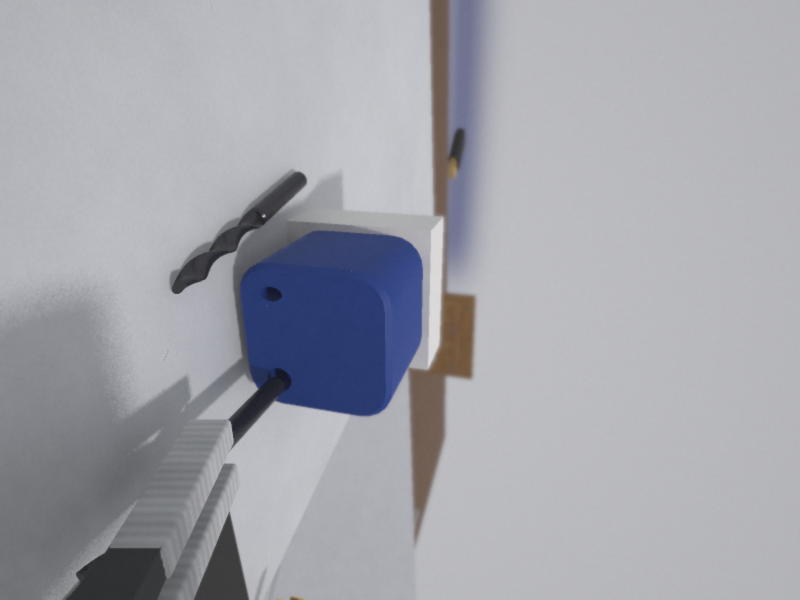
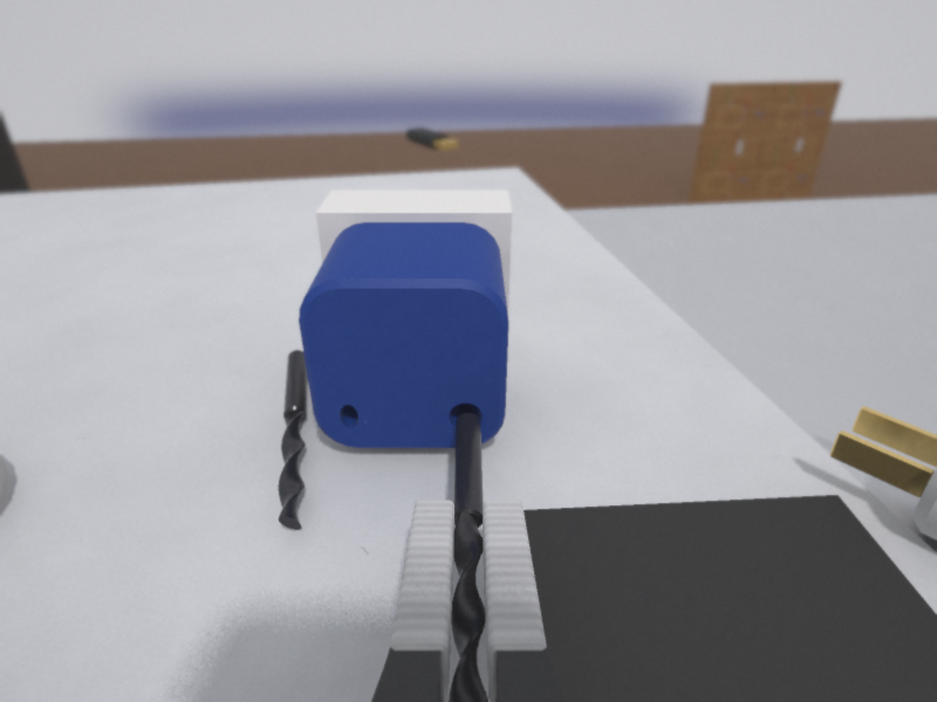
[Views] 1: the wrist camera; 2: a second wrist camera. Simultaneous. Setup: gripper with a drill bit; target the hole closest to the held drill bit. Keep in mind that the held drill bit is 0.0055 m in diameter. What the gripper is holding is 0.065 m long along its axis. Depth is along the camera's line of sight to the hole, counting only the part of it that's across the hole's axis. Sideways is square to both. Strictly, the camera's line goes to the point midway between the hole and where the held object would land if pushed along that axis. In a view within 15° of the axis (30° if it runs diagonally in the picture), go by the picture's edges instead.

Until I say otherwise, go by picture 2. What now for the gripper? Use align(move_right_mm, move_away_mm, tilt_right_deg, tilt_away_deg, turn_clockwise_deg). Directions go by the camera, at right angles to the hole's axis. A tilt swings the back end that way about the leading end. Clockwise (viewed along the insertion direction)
align(-0.6, -0.1, 0, 0, 0)
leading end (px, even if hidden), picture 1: (276, 384)
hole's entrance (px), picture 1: (279, 379)
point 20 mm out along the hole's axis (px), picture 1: (240, 420)
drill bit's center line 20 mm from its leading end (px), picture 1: (236, 426)
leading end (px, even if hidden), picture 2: (468, 421)
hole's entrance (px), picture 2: (465, 416)
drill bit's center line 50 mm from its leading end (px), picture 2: (468, 629)
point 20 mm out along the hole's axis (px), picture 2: (465, 479)
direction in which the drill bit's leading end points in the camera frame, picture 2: [0.00, -0.51, 0.86]
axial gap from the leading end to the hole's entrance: 1.6 mm
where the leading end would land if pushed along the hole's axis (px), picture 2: (468, 416)
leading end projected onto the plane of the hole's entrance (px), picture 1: (279, 381)
